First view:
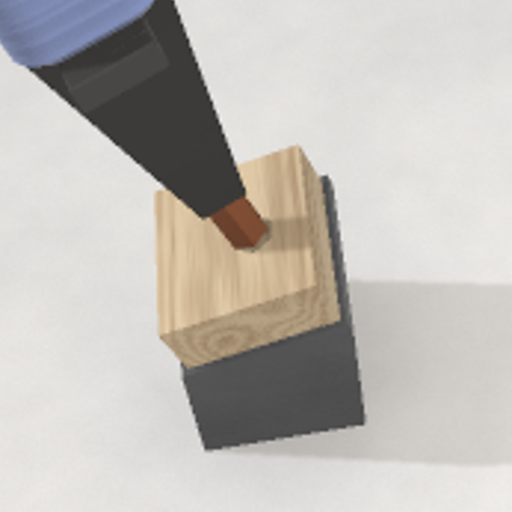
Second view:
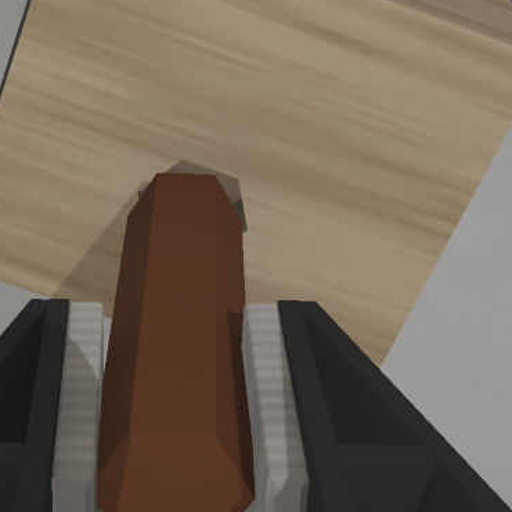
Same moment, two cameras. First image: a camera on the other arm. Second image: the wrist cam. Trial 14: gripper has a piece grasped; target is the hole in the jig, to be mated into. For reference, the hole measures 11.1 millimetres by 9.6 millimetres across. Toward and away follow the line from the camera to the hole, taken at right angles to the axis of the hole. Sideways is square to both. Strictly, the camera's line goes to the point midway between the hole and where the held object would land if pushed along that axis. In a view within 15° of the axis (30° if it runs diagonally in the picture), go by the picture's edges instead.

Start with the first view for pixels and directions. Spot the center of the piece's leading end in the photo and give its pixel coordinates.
(247, 232)
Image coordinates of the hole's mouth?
(252, 234)
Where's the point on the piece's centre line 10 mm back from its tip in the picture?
(229, 209)
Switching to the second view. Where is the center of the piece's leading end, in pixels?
(184, 218)
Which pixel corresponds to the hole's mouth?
(192, 211)
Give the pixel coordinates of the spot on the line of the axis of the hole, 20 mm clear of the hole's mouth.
(178, 336)
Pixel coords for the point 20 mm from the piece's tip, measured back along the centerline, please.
(178, 342)
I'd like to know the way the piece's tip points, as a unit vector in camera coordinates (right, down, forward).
[0.04, -0.38, 0.92]
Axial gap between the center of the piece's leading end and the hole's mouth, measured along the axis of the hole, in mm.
2 mm
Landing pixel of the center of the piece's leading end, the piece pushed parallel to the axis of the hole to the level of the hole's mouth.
(186, 205)
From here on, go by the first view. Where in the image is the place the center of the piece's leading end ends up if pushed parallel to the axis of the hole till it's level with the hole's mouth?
(251, 237)
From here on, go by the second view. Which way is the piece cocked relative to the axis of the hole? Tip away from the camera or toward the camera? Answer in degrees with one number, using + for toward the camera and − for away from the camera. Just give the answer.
-2
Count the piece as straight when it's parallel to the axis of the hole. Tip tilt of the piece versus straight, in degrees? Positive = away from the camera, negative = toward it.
+2°
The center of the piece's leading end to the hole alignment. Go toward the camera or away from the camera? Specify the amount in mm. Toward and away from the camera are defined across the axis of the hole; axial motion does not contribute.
Away, 1 mm
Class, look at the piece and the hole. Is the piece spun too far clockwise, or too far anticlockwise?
anticlockwise
